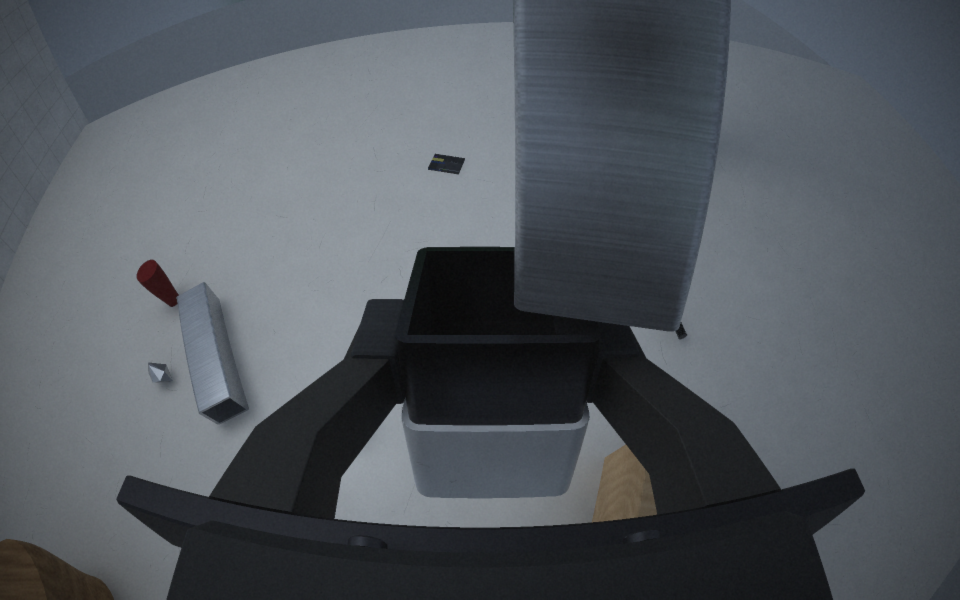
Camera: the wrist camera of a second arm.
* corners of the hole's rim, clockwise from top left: x=426, y=251, x=561, y=251, x=589, y=334, x=407, y=334
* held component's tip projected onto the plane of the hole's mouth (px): x=599, y=287
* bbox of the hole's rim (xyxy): [407, 251, 589, 334]
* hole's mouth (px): x=496, y=286
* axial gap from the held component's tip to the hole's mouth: 2 mm
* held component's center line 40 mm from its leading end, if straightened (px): x=626, y=72
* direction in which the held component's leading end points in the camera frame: [0.03, 0.83, 0.55]
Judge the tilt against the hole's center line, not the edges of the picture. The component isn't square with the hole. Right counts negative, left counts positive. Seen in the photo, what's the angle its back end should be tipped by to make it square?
-1.8°
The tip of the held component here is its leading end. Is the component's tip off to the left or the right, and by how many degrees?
The right, 1.8°
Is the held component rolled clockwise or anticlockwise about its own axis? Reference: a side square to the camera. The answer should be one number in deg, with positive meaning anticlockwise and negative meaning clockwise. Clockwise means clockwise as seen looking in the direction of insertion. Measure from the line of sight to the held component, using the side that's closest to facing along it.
+1.2
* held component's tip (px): x=600, y=278
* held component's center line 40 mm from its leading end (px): x=618, y=71
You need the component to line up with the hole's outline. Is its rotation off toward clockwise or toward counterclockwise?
It's off toward clockwise.
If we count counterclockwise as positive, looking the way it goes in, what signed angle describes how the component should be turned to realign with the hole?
16.7°
